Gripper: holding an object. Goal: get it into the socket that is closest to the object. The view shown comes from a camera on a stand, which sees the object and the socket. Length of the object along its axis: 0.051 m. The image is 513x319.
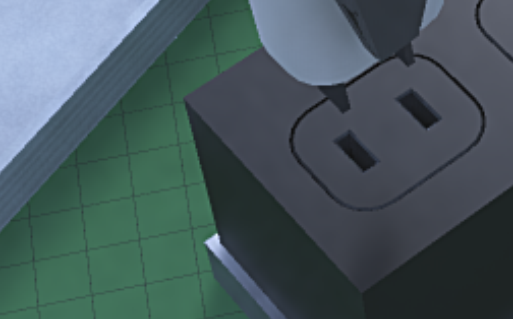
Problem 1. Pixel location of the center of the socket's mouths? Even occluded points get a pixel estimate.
(387, 130)

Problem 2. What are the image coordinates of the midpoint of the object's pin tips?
(367, 76)

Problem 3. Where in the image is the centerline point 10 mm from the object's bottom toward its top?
(358, 40)

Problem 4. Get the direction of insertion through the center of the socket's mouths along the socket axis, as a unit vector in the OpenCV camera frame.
[0.04, 0.65, 0.76]

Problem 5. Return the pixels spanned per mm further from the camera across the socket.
5.1

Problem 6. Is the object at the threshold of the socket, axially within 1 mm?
no

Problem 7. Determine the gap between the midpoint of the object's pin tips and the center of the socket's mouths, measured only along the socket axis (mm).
16 mm

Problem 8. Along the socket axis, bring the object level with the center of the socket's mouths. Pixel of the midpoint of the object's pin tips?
(376, 136)

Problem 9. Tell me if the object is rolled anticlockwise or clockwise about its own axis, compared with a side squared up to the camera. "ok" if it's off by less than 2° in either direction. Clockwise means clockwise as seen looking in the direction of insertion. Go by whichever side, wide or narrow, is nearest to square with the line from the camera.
anticlockwise

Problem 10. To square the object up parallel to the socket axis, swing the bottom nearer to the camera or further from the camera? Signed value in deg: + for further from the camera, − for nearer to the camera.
-2

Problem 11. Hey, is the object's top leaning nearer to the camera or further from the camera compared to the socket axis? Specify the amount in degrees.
nearer, 2°

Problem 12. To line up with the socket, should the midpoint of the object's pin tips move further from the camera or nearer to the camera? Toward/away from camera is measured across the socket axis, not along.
further

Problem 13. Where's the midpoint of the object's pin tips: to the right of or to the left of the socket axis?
left

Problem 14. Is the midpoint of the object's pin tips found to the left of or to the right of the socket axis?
left
